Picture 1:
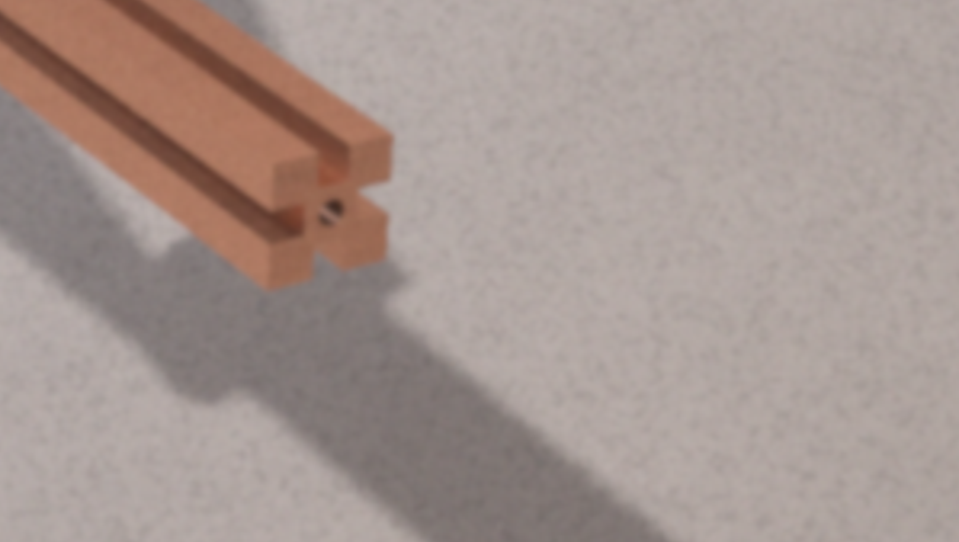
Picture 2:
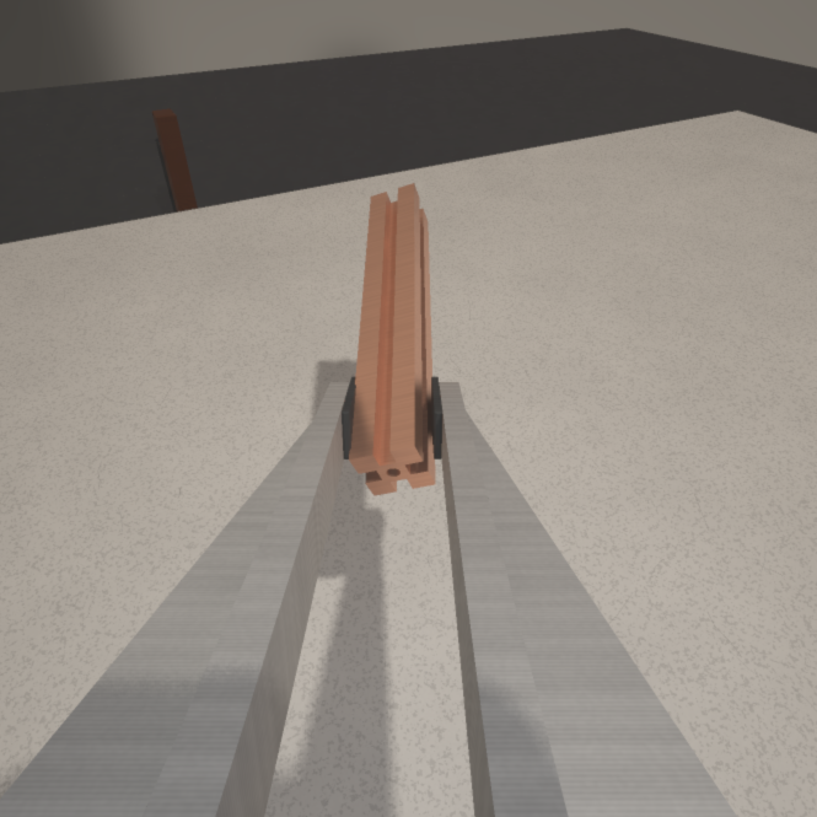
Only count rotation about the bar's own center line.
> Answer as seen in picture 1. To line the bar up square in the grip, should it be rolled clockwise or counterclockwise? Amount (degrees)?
Counterclockwise, 19°
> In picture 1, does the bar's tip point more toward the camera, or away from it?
Toward
